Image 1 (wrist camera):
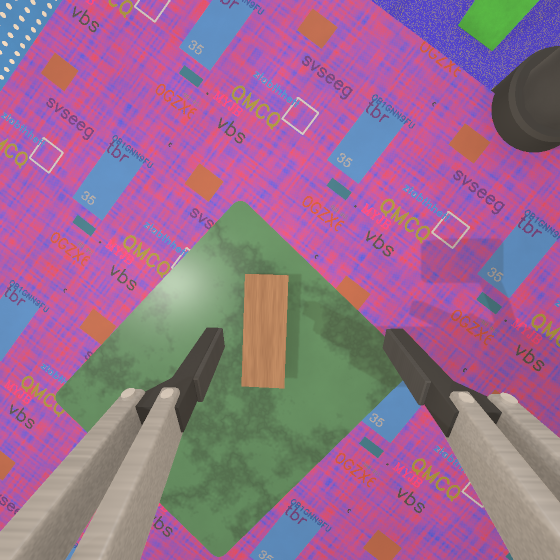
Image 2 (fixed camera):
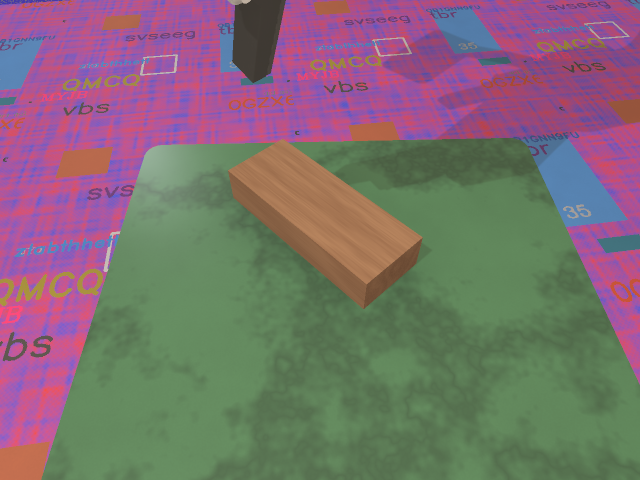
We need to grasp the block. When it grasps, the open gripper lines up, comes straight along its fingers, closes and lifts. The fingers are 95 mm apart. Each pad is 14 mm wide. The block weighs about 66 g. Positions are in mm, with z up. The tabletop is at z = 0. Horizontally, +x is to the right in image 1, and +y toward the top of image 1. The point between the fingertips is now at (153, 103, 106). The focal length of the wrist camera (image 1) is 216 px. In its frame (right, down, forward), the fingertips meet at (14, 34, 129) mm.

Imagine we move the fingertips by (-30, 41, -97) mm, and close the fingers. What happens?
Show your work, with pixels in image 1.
Open fingertips: (222, 271) and (312, 271)
Their height above the table: 9 mm
Way in: clear.
The fingers overlap it by 17 mm from their tips.
Width at the pads: 42 mm
Once gripped, the pads press on it head-on.
Weight: about 66 g
Center of mass: (265, 328)
The pads can hold that.
Answer: It's held firmly, and lifts cleanly.
